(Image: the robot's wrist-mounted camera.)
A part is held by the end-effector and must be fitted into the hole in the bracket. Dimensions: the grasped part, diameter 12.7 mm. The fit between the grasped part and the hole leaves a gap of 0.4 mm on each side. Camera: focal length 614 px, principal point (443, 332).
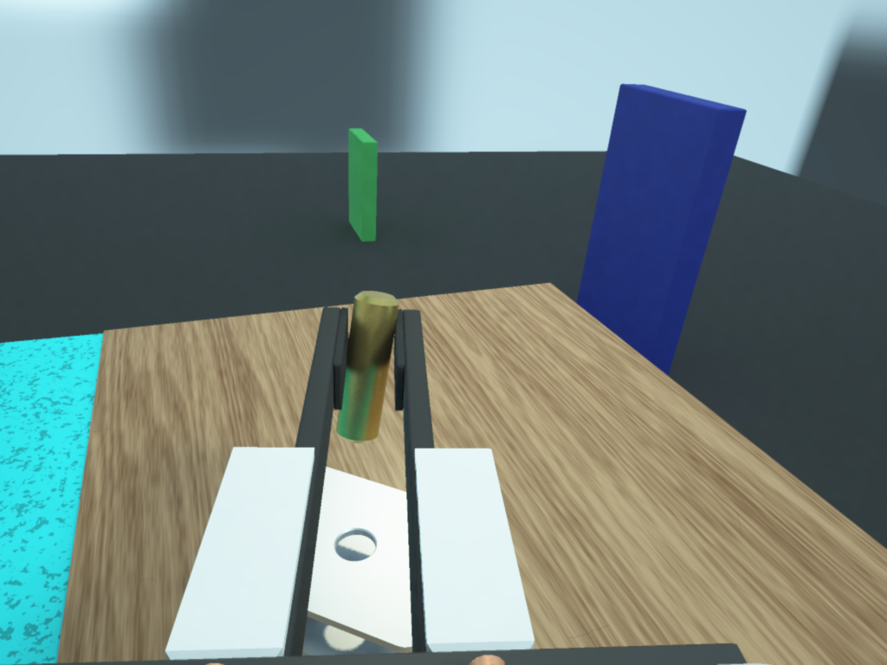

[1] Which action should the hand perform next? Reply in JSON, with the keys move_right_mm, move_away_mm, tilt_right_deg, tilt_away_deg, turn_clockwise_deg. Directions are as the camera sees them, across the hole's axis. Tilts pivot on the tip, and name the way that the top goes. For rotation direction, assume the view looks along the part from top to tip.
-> {"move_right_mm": 0.0, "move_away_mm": 0.0, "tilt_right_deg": -7, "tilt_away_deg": -14, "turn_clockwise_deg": 0}
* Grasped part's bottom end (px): (356, 436)
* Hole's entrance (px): (355, 544)
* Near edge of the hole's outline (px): (355, 560)
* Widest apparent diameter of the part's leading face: 32 px
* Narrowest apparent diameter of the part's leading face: 13 px
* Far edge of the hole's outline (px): (355, 528)
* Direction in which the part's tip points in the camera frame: [-0.17, 0.96, 0.23]
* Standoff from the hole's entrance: 45 mm
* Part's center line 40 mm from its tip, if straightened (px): (357, 317)
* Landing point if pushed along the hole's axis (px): (355, 544)
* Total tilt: 16.0°
